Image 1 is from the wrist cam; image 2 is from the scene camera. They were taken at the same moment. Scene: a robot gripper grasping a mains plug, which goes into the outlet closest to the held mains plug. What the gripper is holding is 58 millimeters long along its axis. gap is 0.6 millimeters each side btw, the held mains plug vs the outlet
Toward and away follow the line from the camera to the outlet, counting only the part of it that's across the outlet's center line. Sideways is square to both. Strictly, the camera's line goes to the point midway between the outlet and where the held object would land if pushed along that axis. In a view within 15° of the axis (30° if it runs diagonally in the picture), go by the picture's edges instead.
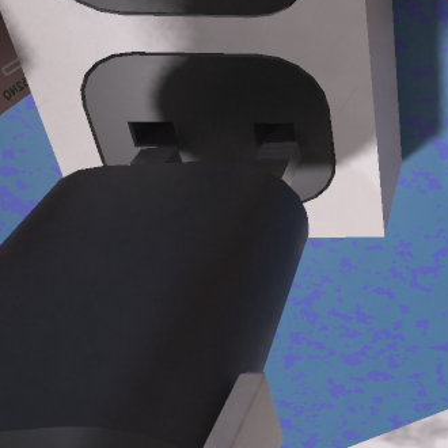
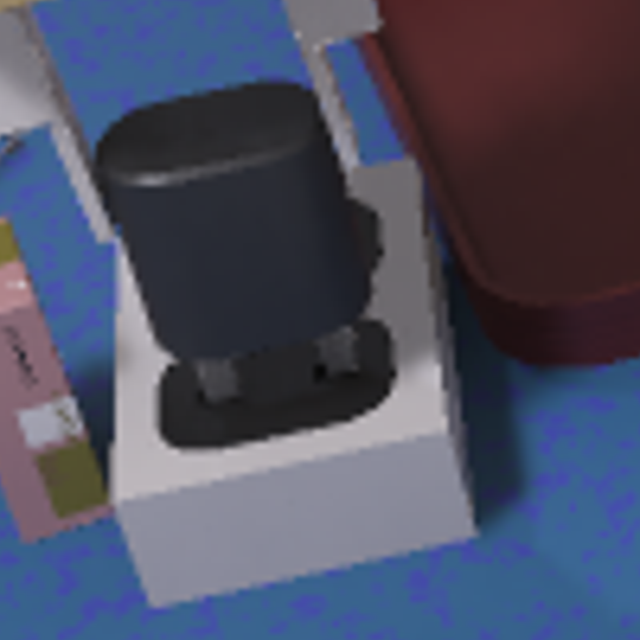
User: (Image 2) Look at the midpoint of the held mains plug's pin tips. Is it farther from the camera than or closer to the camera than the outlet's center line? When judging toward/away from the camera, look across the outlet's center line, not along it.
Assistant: Closer

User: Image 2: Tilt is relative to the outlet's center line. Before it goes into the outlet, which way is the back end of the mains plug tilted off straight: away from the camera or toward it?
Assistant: The back end is tilted 3° toward the camera.

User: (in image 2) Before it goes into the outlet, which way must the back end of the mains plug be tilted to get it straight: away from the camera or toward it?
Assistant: The back end must be tilted 3° away from the camera.

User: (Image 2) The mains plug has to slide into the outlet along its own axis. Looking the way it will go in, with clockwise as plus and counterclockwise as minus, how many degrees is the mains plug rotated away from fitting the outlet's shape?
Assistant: -3°

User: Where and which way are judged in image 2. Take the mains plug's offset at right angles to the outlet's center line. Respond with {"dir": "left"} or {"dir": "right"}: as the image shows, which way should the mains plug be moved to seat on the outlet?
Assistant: {"dir": "left"}
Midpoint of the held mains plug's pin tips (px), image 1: (224, 151)
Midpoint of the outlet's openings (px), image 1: (214, 134)
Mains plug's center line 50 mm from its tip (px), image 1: (58, 432)
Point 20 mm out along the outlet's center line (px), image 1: (160, 207)
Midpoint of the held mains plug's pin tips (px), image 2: (284, 381)
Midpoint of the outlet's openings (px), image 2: (276, 381)
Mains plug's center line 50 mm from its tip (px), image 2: (220, 163)
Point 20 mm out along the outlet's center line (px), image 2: (248, 295)
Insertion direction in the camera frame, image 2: [0.10, 0.79, 0.61]
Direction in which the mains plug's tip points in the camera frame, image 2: [0.06, 0.76, 0.65]
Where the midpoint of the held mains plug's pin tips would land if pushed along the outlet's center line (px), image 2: (287, 387)
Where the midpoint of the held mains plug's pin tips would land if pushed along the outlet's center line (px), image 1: (227, 146)

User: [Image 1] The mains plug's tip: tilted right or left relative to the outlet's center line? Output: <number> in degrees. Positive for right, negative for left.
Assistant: -3

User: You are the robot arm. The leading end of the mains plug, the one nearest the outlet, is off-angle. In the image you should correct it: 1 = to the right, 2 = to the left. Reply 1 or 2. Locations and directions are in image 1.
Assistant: 1
